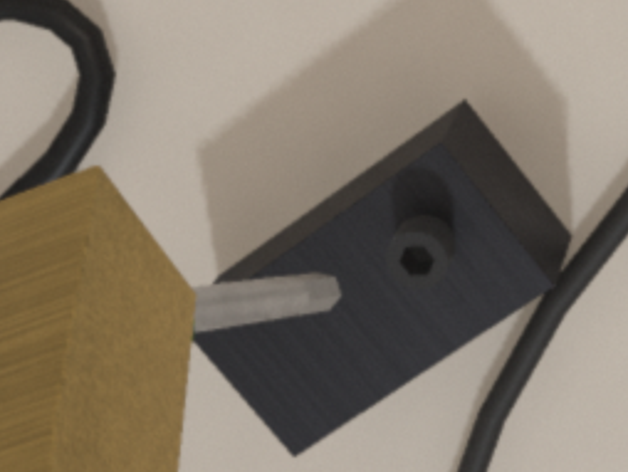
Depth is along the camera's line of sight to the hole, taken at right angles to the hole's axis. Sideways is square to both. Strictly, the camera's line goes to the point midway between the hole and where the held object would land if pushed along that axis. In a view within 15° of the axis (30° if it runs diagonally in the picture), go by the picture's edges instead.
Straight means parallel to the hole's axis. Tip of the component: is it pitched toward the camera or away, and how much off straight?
Away, 14°
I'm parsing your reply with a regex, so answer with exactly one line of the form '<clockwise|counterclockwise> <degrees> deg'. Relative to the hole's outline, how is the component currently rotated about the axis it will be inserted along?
clockwise 15 deg
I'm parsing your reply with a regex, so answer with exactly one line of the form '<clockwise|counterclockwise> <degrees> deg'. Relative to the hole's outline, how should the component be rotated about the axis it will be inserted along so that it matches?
counterclockwise 15 deg
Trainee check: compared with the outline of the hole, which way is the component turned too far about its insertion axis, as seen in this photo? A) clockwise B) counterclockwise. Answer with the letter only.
A
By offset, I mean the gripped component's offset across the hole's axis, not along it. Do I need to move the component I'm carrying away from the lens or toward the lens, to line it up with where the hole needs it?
I need to move it away from the lens.
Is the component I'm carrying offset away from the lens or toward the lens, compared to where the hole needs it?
It's offset toward the lens.
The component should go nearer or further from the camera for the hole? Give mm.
Further, 11.4 mm.
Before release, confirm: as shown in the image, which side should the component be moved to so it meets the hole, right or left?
Right
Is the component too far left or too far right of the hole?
left
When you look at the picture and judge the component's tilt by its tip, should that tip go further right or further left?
The tip should go further left.
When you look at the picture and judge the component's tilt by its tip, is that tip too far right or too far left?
The tip is too far right.
